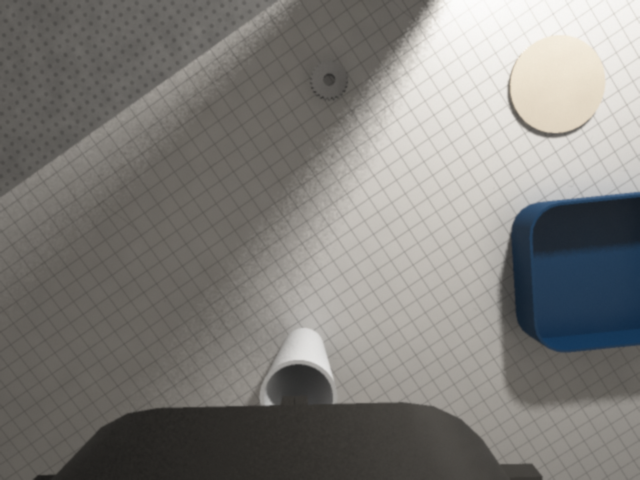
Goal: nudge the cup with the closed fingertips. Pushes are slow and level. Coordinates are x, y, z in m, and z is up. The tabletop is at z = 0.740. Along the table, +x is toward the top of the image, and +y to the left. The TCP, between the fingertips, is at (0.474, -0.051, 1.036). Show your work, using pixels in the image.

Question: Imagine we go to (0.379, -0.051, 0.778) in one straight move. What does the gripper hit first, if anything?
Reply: Path of the gripper's tip: (295, 401) to (311, 369)
Height above the table: 0.296 m to 0.038 m
After 0.239 m, a finger hits the cup at (324, 375).
Answer: The cup
